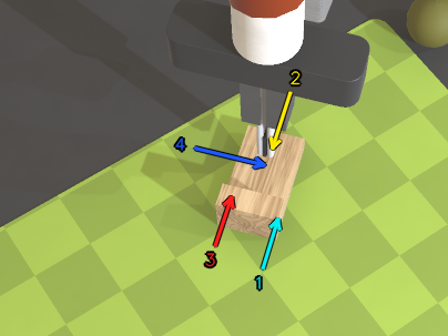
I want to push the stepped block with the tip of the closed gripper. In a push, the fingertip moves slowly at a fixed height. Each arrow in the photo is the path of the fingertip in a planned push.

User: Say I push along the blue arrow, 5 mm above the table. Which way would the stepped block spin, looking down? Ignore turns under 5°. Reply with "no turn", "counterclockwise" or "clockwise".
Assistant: clockwise

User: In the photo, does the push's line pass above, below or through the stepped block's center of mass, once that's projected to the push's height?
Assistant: Above it

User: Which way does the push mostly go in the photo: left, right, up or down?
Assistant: right

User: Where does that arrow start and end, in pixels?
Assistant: From (195, 148) to (264, 164)
